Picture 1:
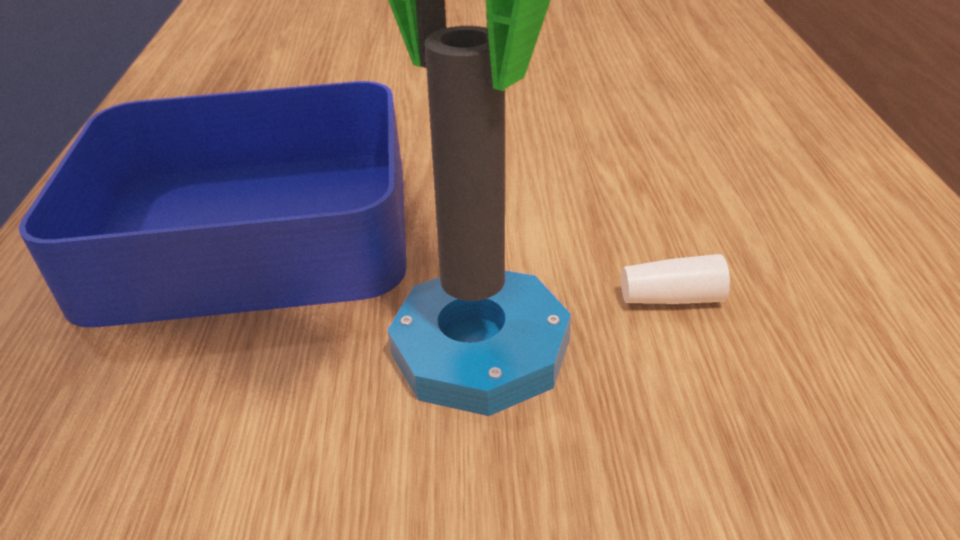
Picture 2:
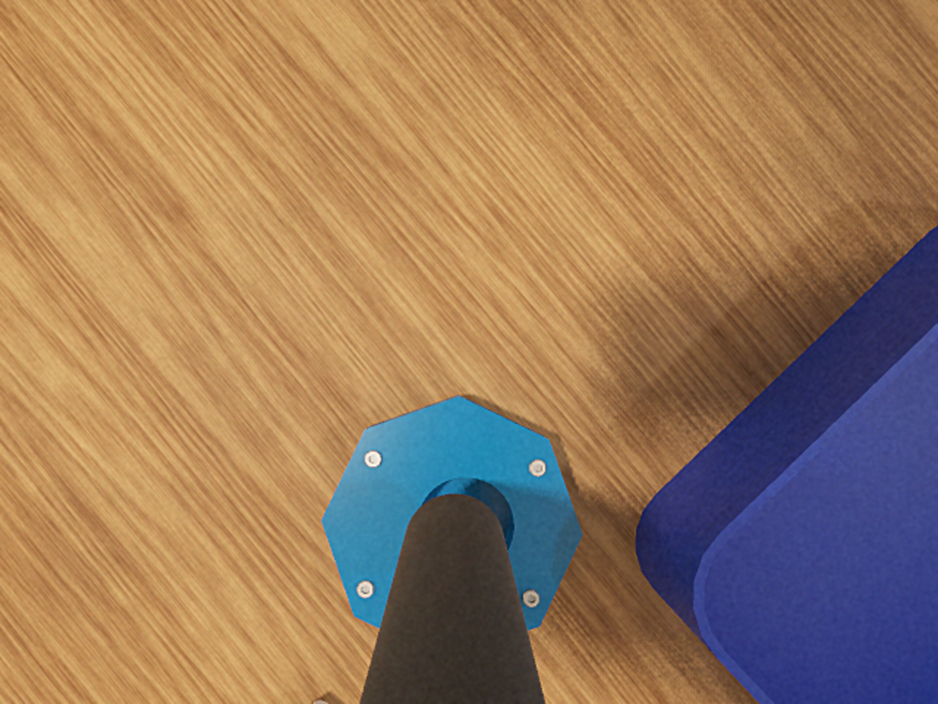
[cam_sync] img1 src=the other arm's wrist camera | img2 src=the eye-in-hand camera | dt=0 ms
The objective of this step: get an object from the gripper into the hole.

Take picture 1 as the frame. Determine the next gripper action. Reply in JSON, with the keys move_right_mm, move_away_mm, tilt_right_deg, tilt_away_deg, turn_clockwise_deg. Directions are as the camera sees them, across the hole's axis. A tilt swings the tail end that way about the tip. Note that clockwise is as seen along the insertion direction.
{"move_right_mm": -1.7, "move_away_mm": 3.1, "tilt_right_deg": -2, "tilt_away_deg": -1, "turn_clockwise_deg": 0}
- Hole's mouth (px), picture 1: [471, 318]
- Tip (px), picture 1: [472, 280]
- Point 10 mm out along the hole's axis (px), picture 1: [470, 300]
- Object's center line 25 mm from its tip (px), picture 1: [470, 227]
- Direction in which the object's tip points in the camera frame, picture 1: [0.02, 0.80, 0.60]
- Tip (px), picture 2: [454, 543]
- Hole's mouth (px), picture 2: [465, 526]
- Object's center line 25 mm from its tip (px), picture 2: [453, 579]
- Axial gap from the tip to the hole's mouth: 23 mm
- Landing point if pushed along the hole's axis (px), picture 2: [454, 521]
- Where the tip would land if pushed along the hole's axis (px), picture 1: [475, 323]
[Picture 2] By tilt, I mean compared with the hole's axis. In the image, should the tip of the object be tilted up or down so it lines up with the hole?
down
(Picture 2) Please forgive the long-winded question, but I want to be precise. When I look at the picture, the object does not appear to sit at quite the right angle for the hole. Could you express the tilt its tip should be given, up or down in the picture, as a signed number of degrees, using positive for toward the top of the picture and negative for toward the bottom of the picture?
-2°
